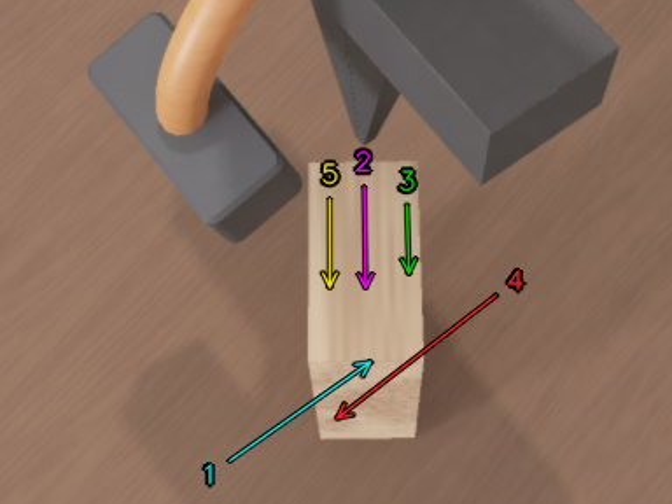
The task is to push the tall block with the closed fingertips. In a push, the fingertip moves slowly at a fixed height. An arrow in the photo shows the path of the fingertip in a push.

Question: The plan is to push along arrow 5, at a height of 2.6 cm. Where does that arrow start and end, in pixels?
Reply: From (329, 198) to (329, 286)

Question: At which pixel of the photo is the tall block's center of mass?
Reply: (365, 309)

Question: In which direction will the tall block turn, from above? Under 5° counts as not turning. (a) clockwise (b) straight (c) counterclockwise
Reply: c
